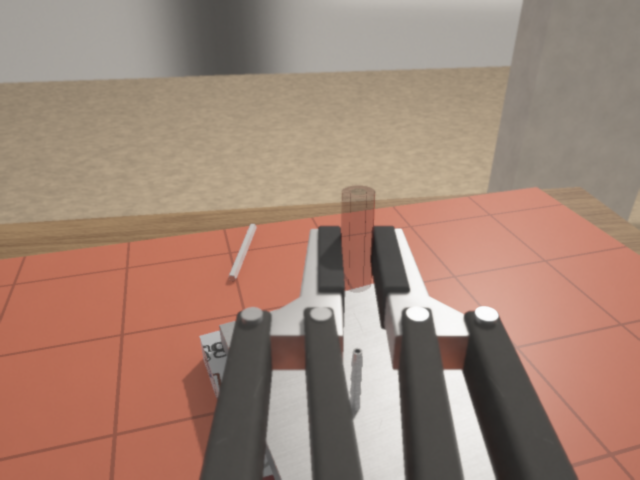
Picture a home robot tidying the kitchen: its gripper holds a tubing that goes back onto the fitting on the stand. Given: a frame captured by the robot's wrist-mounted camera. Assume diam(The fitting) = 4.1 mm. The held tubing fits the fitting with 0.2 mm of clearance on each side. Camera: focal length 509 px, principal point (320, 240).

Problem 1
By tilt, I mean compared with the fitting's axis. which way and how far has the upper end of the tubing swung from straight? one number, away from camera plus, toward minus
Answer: +3°

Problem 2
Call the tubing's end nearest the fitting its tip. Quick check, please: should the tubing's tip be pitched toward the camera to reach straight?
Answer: No

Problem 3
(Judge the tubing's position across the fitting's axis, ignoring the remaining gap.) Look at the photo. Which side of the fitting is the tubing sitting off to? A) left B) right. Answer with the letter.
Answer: A

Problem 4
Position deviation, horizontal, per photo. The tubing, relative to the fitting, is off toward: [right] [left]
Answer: Left

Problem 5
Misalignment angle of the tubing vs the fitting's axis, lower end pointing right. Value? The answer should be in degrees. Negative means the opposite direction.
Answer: 1

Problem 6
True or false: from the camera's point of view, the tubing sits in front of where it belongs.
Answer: False

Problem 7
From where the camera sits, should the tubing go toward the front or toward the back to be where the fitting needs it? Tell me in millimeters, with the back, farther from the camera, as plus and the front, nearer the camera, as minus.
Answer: -1 mm
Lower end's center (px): (356, 284)
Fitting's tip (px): (357, 351)
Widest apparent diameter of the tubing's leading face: 30 px
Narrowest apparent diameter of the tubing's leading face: 17 px
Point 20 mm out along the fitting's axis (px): (360, 302)
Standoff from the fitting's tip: 26 mm
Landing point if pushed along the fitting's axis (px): (353, 348)
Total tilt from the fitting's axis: 3°
